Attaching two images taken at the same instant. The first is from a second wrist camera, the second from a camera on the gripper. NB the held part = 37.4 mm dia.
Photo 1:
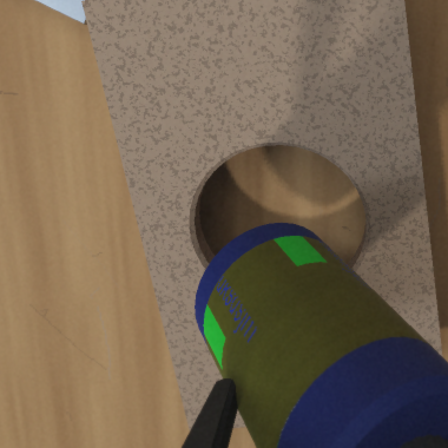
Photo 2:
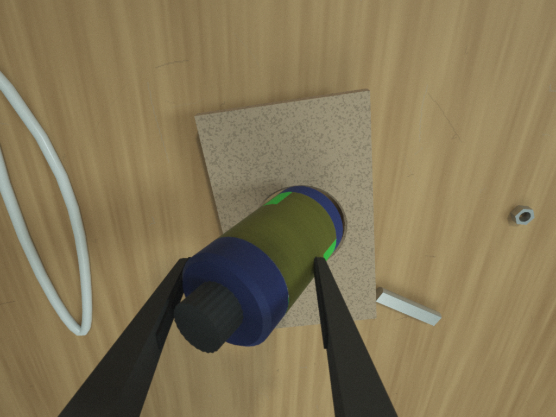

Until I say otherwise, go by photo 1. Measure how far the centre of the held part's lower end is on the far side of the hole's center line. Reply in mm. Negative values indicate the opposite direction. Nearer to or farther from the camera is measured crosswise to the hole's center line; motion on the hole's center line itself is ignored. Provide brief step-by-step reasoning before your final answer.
Photo 1: leading end at (264, 286), hole at (279, 227)
Photo 2: leading end at (307, 221), hole at (299, 229)
Let g be the gap along the axis, d the offset away from photo 1's camera, and s the offset to the right in photo 1
s ≈ -0.1 mm
In photo 1 it looks 15.4 mm out along the axis: 0.48 g + 0.88 d = 15.4
In photo 2 it looks -3.5 mm out along the axis: 0.49 g - 0.82 d - 0.3 s = -3.5
Solving: g = 11.5 mm, d = 11.2 mm
Final answer: 11.2
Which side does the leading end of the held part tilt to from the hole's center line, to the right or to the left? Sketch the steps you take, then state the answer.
Leading end at (264, 286)
50 mm back along its center line: (360, 417)
If it were straight, that would be at (223, 445)
The difference has a component of 127.3 px to the right
At about 5.4 px/mm, that's 127.3 / 5.4 = 23.6 mm
Its tail end leans asin(23.6 / 50) = 28° that way, so its leading end points to the left
Final answer: left
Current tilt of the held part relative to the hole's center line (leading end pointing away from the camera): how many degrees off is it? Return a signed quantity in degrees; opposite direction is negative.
8
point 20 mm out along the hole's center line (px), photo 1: (269, 267)
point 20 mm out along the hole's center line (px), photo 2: (301, 249)
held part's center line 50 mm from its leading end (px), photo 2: (248, 277)
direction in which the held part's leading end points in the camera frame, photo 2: [0.50, -0.39, 0.77]
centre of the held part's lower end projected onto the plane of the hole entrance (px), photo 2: (305, 210)
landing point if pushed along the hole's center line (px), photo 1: (270, 263)
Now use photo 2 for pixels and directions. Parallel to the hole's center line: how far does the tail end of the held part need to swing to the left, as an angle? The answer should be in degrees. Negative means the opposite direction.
-29
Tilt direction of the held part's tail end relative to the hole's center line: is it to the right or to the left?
left
